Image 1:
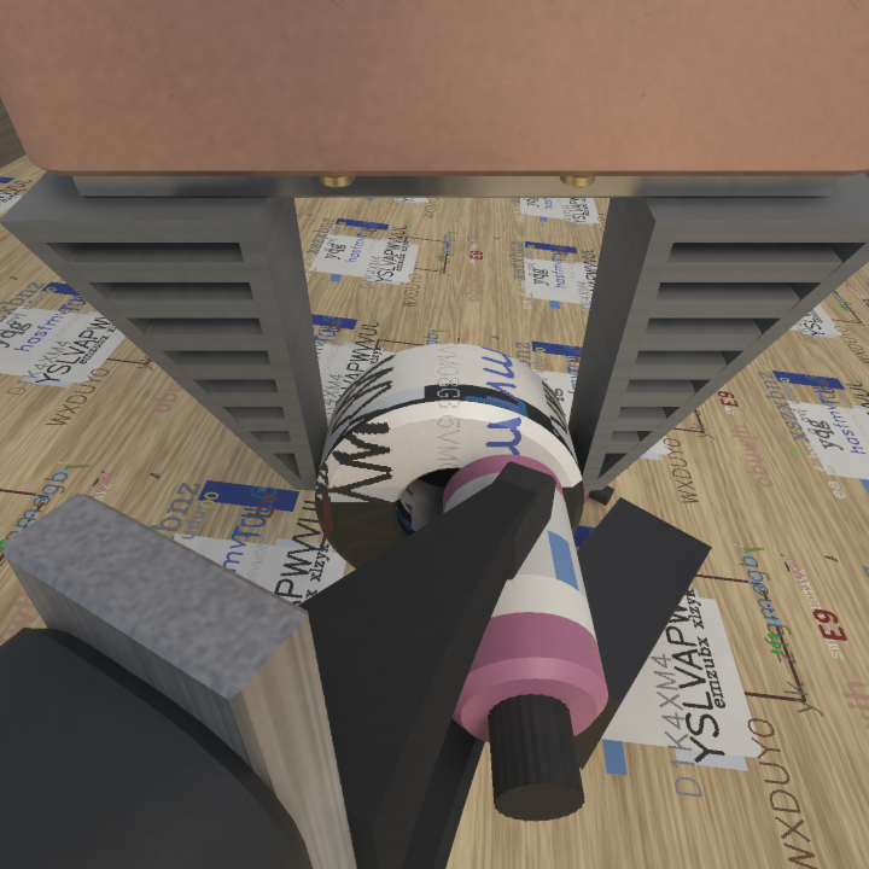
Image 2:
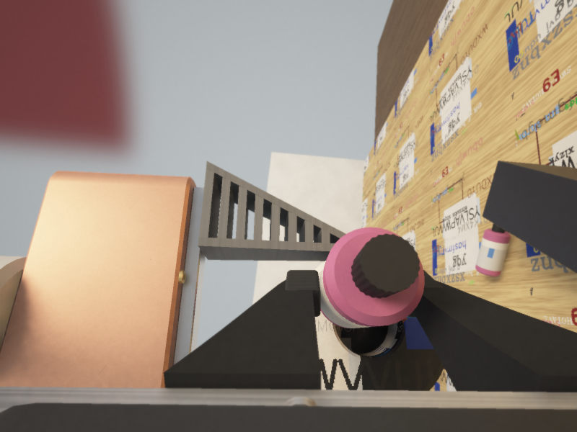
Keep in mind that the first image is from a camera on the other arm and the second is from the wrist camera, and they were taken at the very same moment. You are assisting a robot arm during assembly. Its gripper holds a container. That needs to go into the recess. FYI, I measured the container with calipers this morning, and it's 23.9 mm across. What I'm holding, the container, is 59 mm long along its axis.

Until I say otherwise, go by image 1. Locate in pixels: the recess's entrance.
[455, 515]
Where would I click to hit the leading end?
[501, 492]
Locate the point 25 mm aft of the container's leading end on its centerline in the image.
[513, 593]
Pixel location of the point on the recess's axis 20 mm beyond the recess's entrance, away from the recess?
[457, 591]
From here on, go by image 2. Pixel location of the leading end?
[347, 294]
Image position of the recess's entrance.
[368, 320]
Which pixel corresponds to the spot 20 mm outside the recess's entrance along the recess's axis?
[381, 318]
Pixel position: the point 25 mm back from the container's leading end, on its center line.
[359, 285]
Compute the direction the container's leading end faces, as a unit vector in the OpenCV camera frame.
[0.02, 0.34, 0.94]
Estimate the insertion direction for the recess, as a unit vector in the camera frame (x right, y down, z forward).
[0.03, 0.33, 0.94]
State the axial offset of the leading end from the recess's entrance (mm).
0.8
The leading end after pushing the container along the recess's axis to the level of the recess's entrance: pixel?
[347, 294]
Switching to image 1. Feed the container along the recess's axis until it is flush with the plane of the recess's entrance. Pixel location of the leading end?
[501, 489]
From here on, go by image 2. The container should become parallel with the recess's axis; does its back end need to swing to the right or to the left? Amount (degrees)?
0.8° left
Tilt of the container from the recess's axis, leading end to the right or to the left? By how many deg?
0.8° left
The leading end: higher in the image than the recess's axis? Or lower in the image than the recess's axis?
Higher
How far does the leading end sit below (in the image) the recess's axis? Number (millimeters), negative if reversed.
-9.3
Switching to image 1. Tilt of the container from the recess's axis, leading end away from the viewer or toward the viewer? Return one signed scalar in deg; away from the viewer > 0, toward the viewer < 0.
-0.9
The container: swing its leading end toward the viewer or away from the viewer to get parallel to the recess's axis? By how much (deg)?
0.9° away
